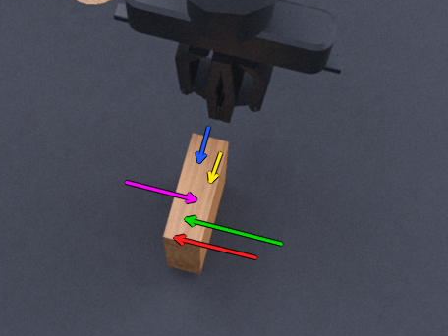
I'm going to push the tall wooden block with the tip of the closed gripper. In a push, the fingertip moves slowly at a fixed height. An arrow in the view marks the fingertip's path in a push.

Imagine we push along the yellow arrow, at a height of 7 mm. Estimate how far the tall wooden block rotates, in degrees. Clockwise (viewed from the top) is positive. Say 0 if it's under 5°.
0
